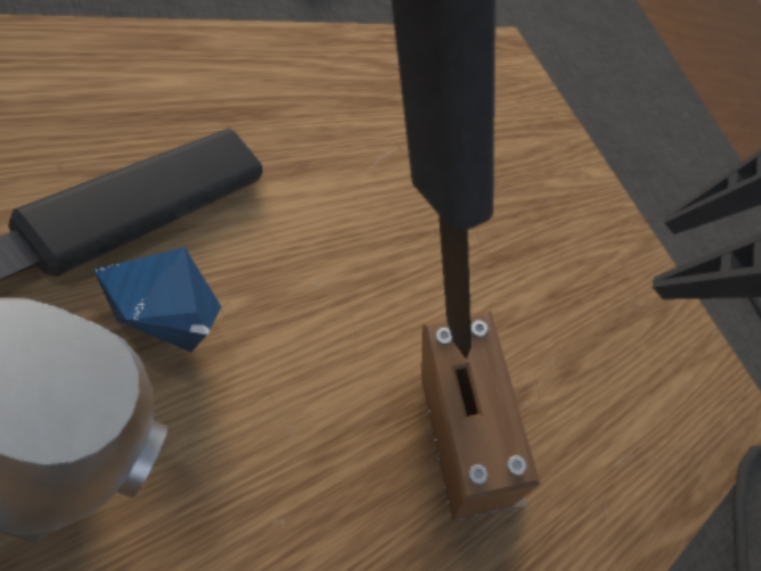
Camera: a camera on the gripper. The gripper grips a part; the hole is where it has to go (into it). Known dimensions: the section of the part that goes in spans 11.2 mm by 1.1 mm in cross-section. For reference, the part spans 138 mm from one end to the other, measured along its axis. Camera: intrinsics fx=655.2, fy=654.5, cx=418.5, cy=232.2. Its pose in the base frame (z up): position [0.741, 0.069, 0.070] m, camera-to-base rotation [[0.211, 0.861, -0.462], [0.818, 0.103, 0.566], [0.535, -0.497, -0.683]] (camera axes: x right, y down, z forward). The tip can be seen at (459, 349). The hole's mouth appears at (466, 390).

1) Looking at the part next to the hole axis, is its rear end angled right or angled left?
left
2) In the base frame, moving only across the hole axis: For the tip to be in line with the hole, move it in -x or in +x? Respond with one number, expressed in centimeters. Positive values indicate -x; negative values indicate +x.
-1.07
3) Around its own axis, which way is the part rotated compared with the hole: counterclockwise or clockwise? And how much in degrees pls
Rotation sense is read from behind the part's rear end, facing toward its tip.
counterclockwise, 18°
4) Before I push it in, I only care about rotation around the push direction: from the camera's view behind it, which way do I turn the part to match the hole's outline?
Clockwise
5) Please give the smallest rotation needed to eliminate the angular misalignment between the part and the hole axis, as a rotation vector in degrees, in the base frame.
[-1, 13, 9]
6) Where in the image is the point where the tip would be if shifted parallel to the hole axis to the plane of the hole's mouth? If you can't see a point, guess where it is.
(458, 353)
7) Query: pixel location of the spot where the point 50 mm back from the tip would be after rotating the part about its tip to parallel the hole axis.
(473, 274)
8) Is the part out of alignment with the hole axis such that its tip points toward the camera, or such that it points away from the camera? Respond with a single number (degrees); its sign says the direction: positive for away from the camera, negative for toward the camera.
-14
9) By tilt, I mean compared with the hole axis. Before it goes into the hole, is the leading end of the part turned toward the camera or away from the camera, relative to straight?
toward
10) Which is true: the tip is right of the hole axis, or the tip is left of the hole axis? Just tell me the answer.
left
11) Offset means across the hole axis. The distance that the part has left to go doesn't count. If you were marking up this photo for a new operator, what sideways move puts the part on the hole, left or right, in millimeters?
Right, 4.4 mm
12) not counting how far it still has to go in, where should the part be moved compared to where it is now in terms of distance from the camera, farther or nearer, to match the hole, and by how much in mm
nearer, 9.8 mm
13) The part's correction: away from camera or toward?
Toward the camera.
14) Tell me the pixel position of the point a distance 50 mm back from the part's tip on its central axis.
(452, 224)
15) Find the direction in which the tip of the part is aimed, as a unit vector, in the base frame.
[0.27, 0.54, -0.79]
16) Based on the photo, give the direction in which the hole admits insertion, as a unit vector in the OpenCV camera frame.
[0.00, 0.47, 0.88]
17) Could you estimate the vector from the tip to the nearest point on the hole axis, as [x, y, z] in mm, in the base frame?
[10.7, -0.3, -0.2]
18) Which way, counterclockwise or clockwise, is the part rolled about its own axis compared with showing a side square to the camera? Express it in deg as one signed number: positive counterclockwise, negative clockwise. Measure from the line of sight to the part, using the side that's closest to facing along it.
29
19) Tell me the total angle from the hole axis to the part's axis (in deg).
16°
